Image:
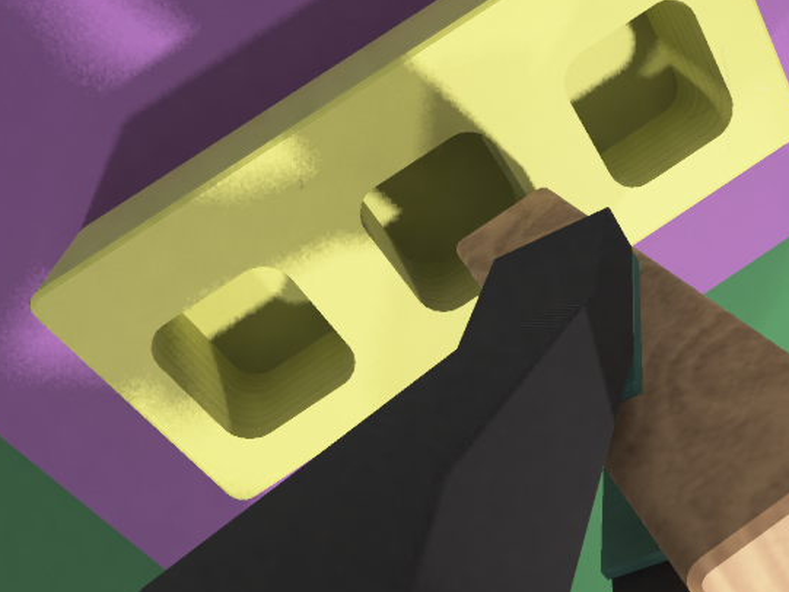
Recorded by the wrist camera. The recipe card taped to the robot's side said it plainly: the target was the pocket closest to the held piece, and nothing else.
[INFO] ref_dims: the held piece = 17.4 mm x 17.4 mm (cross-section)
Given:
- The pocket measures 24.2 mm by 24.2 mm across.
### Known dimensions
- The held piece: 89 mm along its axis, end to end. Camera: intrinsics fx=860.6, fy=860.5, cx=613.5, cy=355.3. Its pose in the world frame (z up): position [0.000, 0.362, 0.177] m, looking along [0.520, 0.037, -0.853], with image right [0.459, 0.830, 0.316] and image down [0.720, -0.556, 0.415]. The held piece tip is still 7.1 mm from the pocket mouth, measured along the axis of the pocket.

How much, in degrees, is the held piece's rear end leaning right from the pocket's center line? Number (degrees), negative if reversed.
1
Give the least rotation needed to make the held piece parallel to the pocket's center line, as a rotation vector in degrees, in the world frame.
[3, 3, 0]
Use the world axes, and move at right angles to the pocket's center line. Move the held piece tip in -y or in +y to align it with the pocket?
-y
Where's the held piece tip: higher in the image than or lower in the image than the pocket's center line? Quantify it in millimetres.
Lower, 4.3 mm
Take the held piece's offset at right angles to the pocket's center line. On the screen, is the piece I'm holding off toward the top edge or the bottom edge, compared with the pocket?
bottom
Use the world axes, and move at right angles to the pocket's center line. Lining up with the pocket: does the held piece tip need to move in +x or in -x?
-x
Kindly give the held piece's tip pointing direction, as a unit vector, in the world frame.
[0.05, -0.05, -1.00]
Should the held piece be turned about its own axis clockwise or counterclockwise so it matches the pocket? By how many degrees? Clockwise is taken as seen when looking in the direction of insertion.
0 degrees
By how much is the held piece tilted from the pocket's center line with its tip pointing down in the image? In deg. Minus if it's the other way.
4
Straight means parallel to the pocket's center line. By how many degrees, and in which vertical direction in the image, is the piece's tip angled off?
4° down
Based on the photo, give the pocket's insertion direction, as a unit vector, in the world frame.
[0.00, 0.00, -1.00]
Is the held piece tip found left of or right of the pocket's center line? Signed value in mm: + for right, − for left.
9.8
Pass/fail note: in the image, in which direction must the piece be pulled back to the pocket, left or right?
Left
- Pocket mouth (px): (456, 225)
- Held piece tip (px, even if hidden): (528, 258)
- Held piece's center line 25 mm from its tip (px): (573, 305)
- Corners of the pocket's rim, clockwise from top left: (346, 205), (479, 119), (557, 243), (436, 323)
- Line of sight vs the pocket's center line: 19 degrees
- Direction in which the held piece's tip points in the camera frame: [-0.33, -0.35, 0.88]
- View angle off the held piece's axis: 20 degrees
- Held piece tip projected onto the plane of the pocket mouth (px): (518, 244)
